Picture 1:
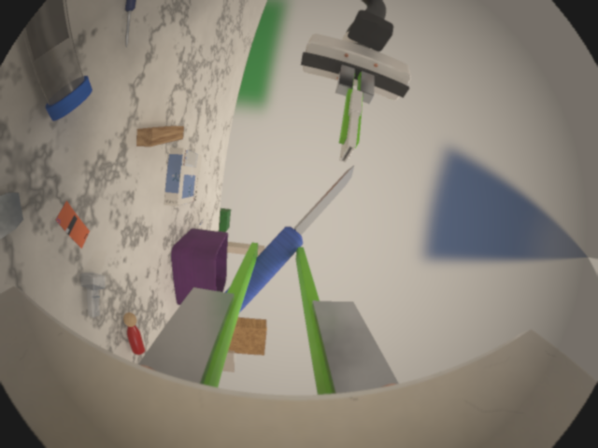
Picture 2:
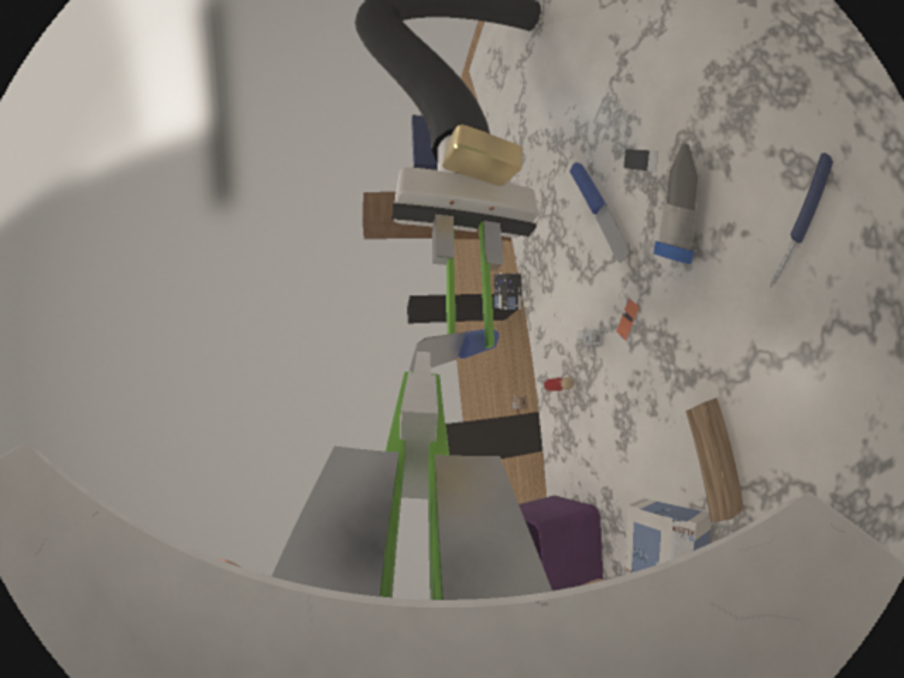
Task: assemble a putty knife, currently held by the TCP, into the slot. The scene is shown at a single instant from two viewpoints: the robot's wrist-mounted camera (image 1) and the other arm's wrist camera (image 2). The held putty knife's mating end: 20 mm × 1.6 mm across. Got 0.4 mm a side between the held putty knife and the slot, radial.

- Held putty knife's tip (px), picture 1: (352, 171)
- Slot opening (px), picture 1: (346, 154)
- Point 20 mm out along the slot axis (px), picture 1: (343, 175)
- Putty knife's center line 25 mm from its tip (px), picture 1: (332, 194)
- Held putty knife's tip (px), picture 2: (413, 357)
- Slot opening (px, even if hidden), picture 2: (421, 377)
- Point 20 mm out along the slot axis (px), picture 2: (422, 365)
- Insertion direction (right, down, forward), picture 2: [0.07, 0.19, -0.98]
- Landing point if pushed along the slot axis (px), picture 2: (411, 366)
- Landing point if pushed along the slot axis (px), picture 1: (354, 153)
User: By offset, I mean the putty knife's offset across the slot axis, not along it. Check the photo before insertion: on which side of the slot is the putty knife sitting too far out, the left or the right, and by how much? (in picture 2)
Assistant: The left, 5.3 mm
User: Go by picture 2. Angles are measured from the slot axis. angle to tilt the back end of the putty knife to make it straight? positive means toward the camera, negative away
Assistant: +2°
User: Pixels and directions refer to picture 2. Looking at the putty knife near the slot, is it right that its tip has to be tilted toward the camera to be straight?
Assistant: No
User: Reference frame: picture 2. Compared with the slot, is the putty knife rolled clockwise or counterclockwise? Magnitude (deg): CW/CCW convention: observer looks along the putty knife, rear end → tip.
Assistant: 13° counterclockwise
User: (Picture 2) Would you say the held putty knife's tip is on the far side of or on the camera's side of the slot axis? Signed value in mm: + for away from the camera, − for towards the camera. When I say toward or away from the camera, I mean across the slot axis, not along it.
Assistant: -4.3
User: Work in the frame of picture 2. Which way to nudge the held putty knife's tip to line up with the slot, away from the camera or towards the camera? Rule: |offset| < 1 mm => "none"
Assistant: Away
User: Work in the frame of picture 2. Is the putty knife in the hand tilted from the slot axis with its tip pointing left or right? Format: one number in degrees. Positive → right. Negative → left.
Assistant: -29
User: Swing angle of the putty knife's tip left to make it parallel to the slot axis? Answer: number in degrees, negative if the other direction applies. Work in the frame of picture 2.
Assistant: -29
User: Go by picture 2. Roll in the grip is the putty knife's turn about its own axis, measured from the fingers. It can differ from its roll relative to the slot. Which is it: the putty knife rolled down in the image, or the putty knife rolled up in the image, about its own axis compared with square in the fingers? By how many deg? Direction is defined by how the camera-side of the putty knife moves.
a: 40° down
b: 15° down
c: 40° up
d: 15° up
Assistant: b
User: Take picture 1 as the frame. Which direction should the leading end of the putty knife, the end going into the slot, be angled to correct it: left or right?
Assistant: left
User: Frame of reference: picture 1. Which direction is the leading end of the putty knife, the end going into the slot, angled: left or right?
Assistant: right
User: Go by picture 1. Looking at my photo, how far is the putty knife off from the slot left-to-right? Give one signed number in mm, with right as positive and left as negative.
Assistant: +6.1 mm
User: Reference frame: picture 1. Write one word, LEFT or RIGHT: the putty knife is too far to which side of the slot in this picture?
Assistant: RIGHT
